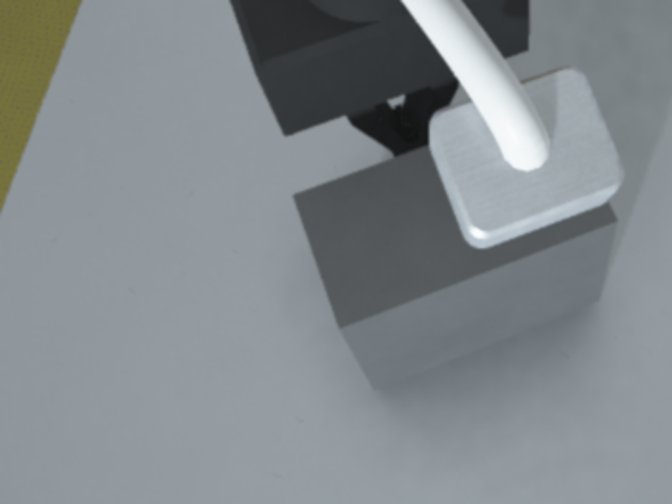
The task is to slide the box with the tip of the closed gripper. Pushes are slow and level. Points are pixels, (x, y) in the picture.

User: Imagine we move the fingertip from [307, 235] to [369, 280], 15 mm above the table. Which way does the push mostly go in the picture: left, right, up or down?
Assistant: right

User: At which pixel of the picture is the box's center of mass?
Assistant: [460, 253]

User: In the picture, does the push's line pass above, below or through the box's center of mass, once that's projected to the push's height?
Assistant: Below it

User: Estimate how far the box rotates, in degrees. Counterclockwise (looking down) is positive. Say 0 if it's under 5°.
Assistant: 15
